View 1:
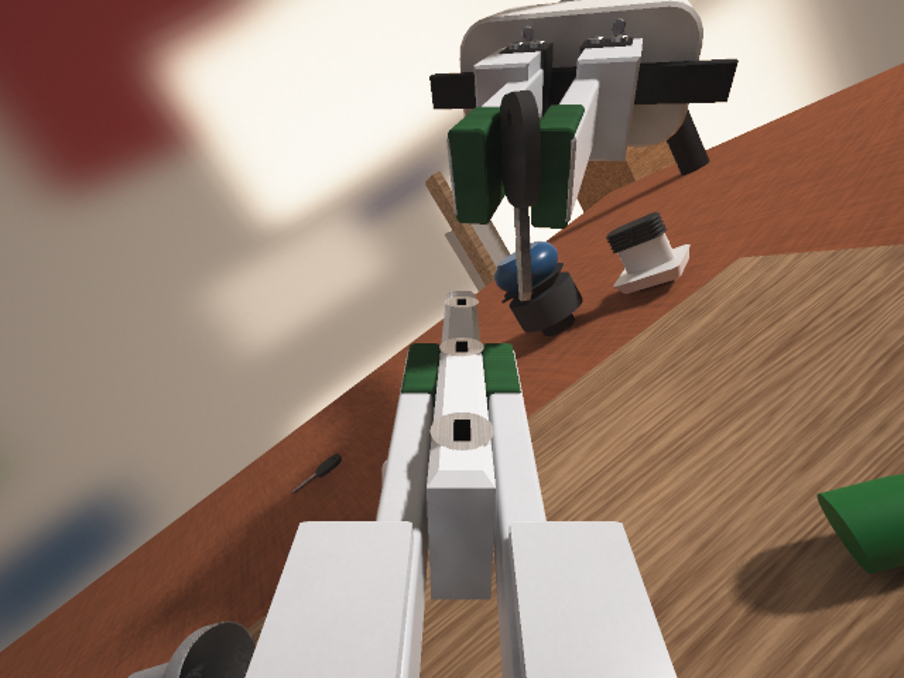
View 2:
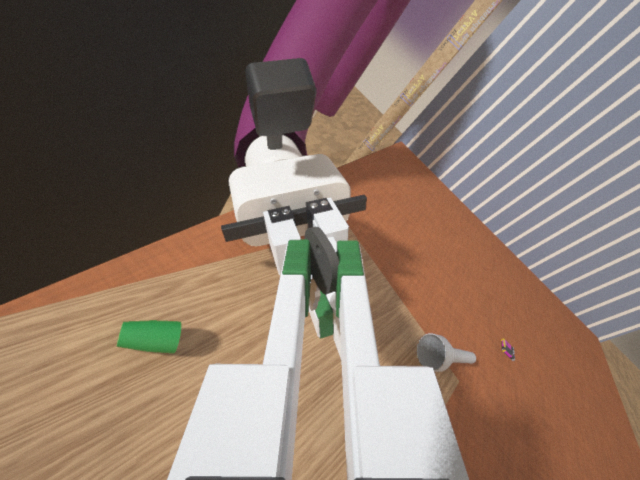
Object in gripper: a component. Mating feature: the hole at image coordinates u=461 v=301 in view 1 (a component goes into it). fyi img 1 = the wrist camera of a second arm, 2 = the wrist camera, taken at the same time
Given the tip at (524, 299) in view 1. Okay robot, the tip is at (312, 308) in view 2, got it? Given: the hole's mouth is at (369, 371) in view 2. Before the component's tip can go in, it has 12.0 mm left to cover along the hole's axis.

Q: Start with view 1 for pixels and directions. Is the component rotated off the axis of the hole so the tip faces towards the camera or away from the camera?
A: away

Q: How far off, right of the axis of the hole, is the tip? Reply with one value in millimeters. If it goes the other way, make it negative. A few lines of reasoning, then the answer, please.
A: Tip at (524, 299), hole at (461, 301)
Gap along the axis ≈ 12.0 mm
Pushed straight in, it lands at (522, 339)
Its miss has a component of 60.9 px right
Scale that way ≈ 3.08 px/mm
Offset = 60.9 / 3.08 = 19.8 mm
Answer: 19.8

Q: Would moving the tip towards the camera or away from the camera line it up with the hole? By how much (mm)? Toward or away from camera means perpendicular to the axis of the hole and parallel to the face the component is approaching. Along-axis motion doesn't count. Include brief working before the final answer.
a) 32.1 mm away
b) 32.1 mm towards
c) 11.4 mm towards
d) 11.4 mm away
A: View 1: tip at (524, 299), hole at (461, 301)
View 2: tip at (312, 308), hole at (369, 371)
Let g be the gap along the axis, d the offset away from view 1's camera, and s the offset to the right in view 1
s ≈ 19.7 mm
In view 1 it looks 0.6 mm out along the axis: 0.95 g + 0.32 d - 0.02 s = 0.6
In view 2 it looks 12.5 mm out along the axis: 0.31 g - 0.68 d - 0.66 s = 12.5
Solving: g = 11.9 mm, d = -32.1 mm
Answer: a

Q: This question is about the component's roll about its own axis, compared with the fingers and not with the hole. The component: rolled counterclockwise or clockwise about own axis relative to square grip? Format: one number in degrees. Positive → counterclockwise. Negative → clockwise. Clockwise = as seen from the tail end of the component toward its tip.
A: 27

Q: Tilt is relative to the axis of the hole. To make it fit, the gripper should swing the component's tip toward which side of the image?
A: Left

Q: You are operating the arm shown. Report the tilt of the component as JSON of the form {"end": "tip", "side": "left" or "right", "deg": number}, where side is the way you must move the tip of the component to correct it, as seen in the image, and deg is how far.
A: {"end": "tip", "side": "left", "deg": 6}
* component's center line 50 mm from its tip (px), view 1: (515, 93)
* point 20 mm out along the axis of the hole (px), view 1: (461, 246)
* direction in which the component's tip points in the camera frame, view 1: [0.11, 0.90, 0.43]
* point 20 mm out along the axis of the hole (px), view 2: (375, 357)
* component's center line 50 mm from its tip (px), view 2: (323, 240)
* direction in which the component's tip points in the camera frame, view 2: [-0.11, 0.68, 0.72]
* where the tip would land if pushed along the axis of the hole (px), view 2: (313, 319)

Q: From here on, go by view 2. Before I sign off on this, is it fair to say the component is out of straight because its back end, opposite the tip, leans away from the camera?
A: Yes
